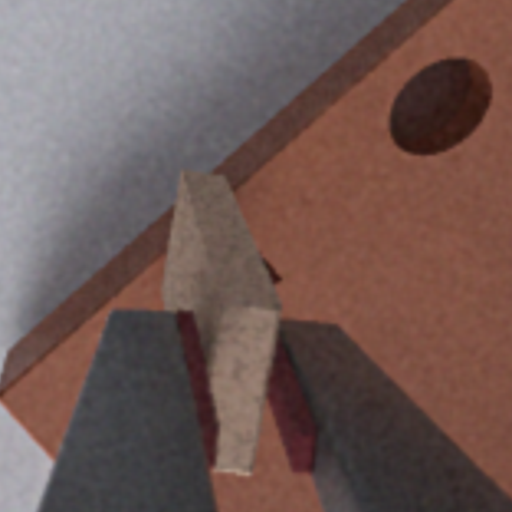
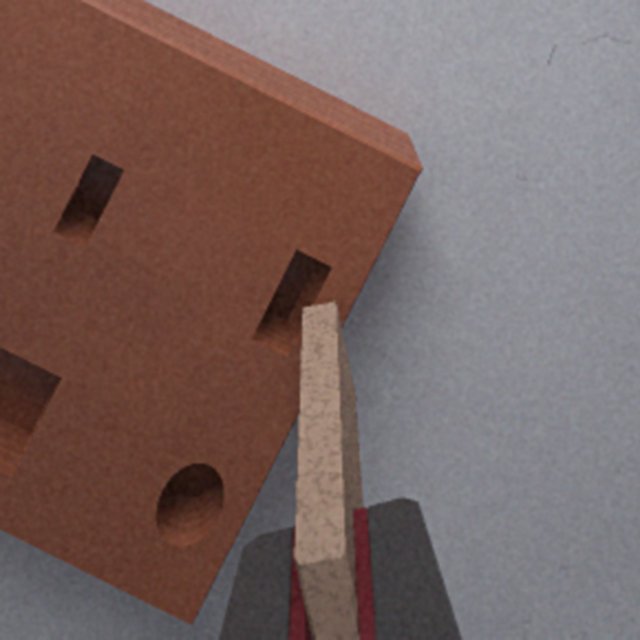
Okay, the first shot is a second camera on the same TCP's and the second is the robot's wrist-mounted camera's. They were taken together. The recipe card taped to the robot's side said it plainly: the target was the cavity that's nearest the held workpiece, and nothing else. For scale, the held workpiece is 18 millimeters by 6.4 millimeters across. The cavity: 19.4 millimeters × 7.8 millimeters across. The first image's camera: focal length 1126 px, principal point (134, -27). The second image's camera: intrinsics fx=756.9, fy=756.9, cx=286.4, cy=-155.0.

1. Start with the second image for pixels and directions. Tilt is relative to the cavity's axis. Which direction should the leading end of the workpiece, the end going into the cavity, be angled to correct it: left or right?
left
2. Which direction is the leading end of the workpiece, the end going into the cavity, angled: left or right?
right
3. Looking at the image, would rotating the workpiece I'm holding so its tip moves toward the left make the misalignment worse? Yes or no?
No
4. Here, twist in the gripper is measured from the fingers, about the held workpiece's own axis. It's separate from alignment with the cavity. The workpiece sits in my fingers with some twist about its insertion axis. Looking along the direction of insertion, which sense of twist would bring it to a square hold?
Counterclockwise
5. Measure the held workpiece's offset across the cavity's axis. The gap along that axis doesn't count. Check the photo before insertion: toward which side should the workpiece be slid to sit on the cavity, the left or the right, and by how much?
The left, 6.7 mm
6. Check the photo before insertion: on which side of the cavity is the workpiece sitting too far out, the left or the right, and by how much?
The right, 6.7 mm
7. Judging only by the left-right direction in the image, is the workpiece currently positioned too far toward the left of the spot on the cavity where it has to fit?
No
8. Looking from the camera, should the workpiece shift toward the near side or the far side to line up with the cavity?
Near side
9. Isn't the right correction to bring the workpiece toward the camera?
Yes
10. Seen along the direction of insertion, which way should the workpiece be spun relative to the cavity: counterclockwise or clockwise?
It should be spun clockwise.
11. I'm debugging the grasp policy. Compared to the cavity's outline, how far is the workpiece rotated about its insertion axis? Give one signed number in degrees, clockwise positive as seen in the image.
-39°
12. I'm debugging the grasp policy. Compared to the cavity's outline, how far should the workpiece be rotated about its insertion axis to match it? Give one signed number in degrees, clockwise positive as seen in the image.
39°
